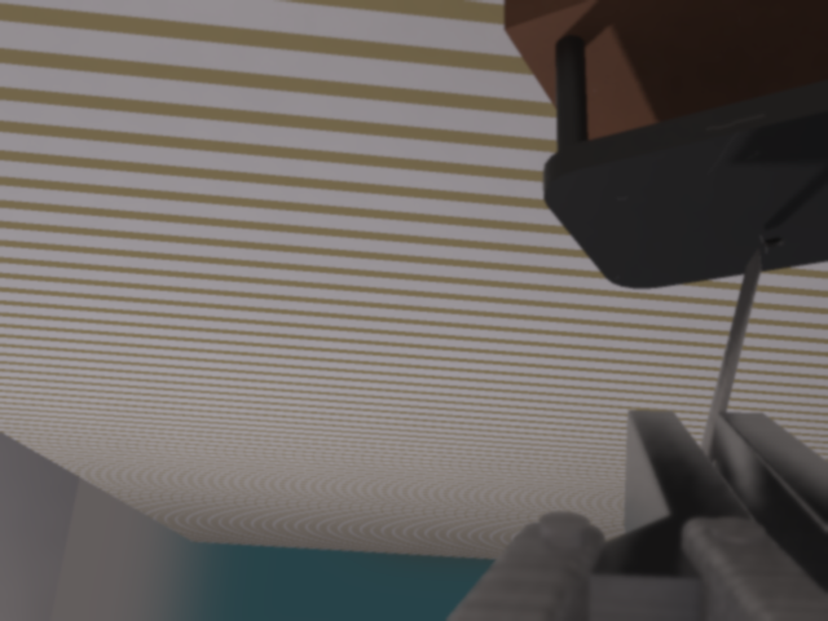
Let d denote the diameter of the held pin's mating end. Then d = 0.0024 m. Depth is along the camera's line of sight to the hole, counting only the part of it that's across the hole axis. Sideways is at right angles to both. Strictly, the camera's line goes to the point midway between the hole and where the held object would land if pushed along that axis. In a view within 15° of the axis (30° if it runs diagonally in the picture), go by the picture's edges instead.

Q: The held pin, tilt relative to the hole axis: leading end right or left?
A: Right

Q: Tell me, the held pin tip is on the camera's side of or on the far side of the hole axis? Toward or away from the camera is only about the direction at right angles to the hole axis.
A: Camera's side

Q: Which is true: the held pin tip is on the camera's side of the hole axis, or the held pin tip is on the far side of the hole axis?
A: Camera's side

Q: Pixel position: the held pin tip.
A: x=758, y=249

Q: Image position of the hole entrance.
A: x=773, y=242

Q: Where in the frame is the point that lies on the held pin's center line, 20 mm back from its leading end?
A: x=731, y=357

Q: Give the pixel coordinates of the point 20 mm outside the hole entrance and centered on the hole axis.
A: x=788, y=353

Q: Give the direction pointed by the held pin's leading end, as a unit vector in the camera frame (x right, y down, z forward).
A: [0.35, -0.88, 0.32]

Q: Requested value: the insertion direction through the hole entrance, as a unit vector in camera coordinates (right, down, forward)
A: [0.05, -0.93, 0.37]

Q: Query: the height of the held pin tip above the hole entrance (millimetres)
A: 2.8

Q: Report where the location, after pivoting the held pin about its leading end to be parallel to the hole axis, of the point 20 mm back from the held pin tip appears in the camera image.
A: x=772, y=363

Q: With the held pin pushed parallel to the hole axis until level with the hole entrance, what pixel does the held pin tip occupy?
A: x=756, y=234
